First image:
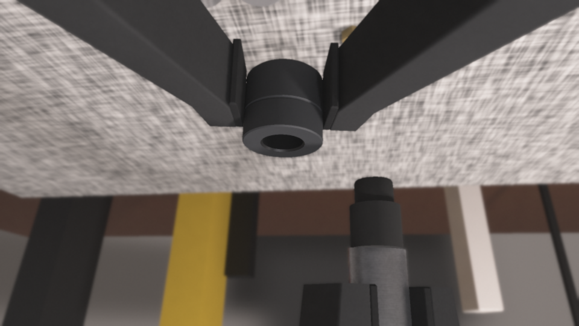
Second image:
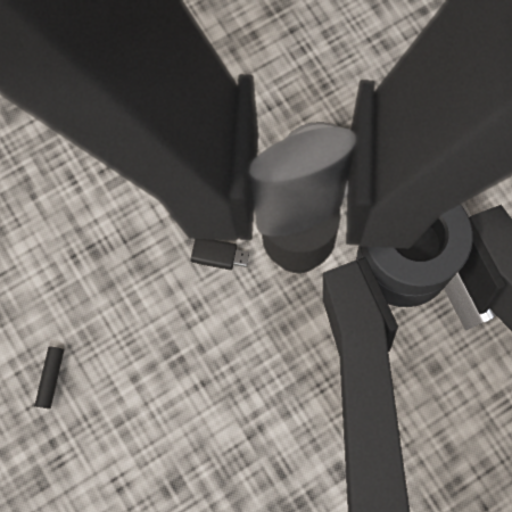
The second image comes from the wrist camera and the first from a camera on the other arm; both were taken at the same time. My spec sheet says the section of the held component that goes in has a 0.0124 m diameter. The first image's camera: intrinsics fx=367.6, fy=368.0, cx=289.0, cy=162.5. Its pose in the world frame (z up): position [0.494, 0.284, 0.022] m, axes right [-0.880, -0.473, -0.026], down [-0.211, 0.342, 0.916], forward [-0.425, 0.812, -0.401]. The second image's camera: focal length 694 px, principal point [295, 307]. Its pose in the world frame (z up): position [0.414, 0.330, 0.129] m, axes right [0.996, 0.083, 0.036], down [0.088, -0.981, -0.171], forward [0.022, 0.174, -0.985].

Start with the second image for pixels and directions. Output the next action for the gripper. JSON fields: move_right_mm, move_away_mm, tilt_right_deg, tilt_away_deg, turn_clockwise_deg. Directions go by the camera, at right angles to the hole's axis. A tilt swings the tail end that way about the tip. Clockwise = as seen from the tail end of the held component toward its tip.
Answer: {"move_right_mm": 25.7, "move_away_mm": 15.9, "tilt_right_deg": 0, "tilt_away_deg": 0, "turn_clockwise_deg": 0}
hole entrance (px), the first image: [282, 143]
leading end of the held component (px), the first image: [373, 181]
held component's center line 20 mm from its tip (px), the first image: [376, 244]
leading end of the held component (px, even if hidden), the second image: [298, 247]
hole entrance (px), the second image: [419, 233]
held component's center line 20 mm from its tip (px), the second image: [300, 215]
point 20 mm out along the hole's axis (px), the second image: [436, 202]
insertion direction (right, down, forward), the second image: [-0.01, 0.23, 0.97]
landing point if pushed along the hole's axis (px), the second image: [297, 261]
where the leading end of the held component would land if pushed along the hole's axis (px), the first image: [371, 151]
